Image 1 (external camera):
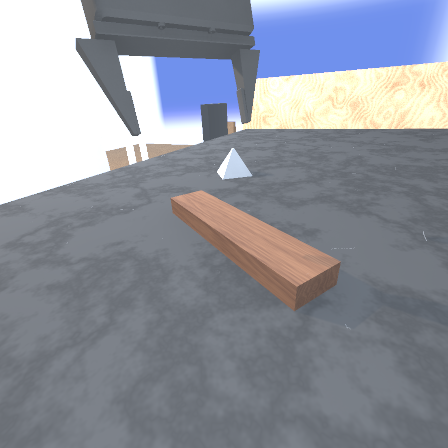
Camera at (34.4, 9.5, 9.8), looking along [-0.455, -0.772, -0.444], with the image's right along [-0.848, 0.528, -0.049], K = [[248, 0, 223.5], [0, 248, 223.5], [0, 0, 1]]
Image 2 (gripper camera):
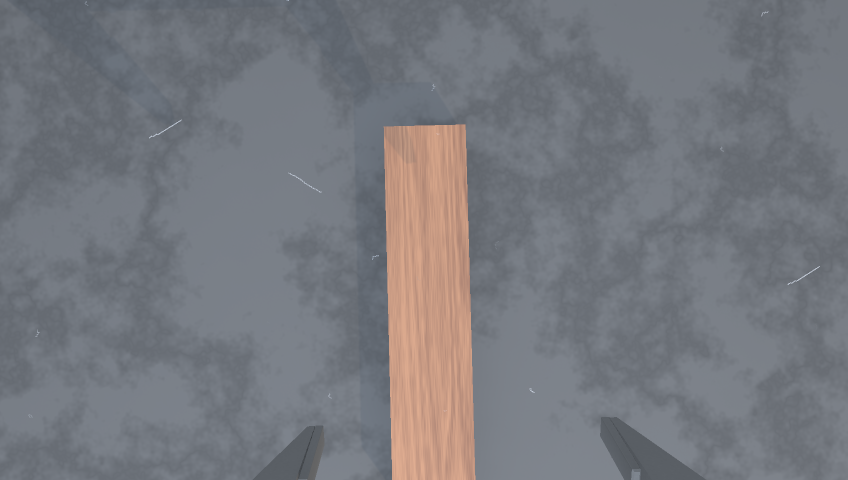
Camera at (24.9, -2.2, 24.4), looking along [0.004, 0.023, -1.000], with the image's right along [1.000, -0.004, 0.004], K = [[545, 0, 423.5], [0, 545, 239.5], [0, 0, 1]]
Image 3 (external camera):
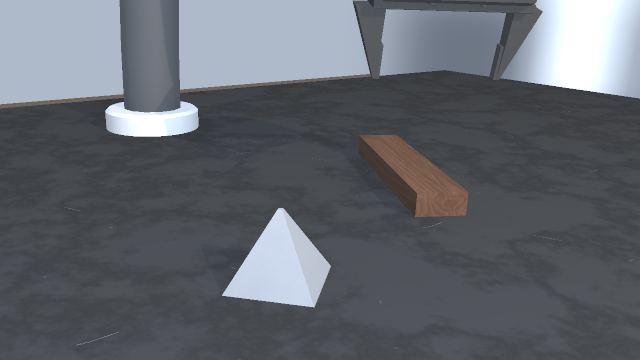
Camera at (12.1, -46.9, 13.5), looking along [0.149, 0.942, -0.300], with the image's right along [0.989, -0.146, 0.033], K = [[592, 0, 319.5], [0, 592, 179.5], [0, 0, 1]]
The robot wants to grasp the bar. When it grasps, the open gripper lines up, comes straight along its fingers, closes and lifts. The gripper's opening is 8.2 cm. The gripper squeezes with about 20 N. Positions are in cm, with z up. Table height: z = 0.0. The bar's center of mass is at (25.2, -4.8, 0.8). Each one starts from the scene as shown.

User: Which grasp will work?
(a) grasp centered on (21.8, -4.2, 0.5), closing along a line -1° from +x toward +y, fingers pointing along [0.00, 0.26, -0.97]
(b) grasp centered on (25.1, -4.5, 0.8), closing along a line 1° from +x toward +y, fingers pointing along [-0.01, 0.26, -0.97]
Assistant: (b)

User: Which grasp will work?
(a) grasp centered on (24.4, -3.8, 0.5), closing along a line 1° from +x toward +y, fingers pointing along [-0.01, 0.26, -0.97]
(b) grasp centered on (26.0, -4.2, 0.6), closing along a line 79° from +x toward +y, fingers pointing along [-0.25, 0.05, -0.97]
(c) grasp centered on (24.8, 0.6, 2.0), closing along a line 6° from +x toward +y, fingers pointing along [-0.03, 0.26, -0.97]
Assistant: (a)

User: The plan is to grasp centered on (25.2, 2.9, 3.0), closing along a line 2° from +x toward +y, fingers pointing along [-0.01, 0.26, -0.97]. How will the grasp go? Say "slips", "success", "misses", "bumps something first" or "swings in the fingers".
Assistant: misses

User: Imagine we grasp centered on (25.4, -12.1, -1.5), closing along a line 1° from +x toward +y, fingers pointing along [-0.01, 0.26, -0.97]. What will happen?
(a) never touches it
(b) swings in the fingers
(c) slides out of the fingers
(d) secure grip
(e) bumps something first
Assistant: e

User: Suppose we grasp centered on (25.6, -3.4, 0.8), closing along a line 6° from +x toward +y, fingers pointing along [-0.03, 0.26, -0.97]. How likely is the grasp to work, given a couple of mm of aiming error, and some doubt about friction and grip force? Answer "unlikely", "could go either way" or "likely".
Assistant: likely

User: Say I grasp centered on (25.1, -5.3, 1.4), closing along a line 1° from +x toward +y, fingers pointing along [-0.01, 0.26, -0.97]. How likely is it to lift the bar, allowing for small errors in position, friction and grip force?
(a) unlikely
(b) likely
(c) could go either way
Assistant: c
